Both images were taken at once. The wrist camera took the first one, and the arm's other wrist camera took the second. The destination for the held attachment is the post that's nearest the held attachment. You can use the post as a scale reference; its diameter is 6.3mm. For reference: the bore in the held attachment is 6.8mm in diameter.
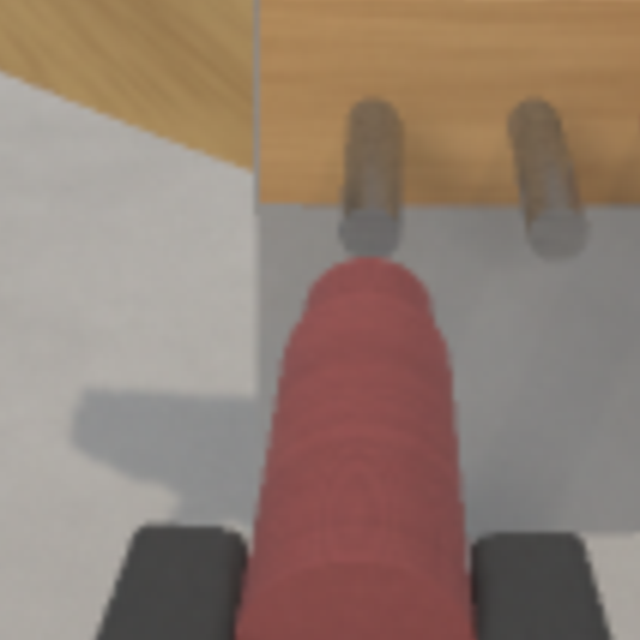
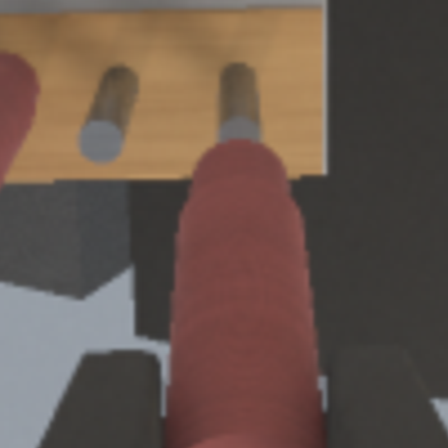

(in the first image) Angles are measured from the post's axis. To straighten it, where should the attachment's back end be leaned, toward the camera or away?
It should be leaned away from the camera.
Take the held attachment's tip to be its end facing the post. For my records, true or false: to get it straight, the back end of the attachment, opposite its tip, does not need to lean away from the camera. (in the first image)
False
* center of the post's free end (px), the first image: (370, 234)
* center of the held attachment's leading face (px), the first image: (368, 313)
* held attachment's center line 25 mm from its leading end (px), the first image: (364, 425)
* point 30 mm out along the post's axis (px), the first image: (365, 380)
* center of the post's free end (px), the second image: (239, 139)
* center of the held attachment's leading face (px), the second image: (239, 181)
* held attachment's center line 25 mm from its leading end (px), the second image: (241, 286)
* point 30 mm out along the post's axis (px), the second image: (241, 217)
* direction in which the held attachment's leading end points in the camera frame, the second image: [-0.01, -0.41, 0.91]
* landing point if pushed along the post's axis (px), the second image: (238, 139)
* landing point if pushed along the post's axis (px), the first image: (370, 234)
